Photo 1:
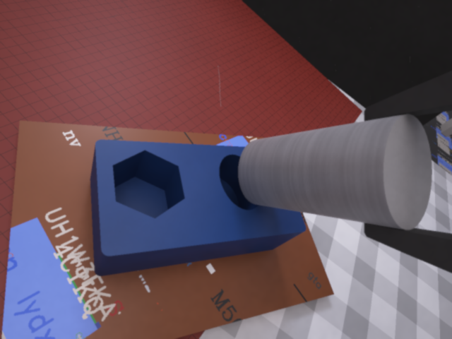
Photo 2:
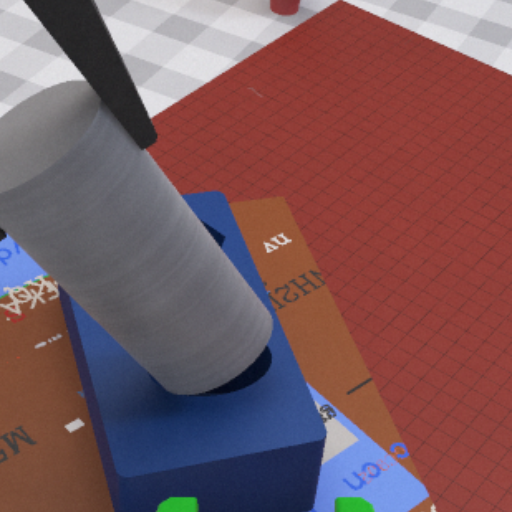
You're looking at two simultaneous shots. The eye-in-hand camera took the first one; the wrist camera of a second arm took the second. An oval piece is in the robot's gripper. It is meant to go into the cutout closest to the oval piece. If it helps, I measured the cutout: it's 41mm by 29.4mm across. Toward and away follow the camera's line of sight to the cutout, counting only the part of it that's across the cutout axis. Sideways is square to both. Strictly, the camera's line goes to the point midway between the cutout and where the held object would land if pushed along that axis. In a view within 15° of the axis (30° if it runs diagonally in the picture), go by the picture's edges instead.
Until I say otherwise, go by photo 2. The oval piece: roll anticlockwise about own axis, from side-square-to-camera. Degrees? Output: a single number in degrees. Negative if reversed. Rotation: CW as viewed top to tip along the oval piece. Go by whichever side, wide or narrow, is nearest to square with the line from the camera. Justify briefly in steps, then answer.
Across its tip, its midline runs from [160, 380] to [270, 316]
Square to the camera, that would run from [166, 391] to [263, 305]
So it's rolled about 15° clockwise
Answer: -15
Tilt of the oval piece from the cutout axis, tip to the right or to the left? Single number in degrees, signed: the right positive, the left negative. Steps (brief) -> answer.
Tip at [214, 348]
50 mm back along its center line: [127, 249]
If it were straight, that would be at [219, 217]
The difference has a component of 91.1 px to the left
At about 3.74 px/mm, that's 91.1 / 3.74 = 24.4 mm
Its top leans asin(24.4 / 50) = 29° that way, so its tip points to the right
Answer: 29
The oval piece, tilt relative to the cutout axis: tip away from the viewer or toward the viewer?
away
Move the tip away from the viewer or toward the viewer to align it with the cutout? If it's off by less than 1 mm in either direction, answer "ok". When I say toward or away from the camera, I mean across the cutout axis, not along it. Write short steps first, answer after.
Photo 2: tip at [214, 348], cutout at [210, 361]
Photo 1: tip at [258, 172], cutout at [240, 180]
Let g be the gap along the axis, d the offset away from photo 2's camera, and s the offset to the right in photo 2
s ≈ 1.3 mm
In photo 2 it looks 4.0 mm out along the axis: 0.69 g + 0.72 d = 4.0
In photo 1 it looks 11.6 mm out along the axis: 0.66 g - 0.44 d + 0.61 s = 11.6
Solving: g = 12.3 mm, d = -6.2 mm
Answer: away
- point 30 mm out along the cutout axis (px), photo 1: [264, 155]
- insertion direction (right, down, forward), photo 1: [-0.42, 0.50, 0.76]
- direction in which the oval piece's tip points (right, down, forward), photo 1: [-0.47, 0.00, 0.88]
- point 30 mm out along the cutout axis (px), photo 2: [212, 291]
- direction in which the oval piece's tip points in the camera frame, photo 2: [0.41, 0.43, 0.80]
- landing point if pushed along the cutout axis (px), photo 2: [213, 375]
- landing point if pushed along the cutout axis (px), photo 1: [248, 181]
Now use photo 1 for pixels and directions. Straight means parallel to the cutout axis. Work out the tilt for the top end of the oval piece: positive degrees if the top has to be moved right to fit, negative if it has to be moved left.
-24°
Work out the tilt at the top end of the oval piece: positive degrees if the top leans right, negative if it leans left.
+24°
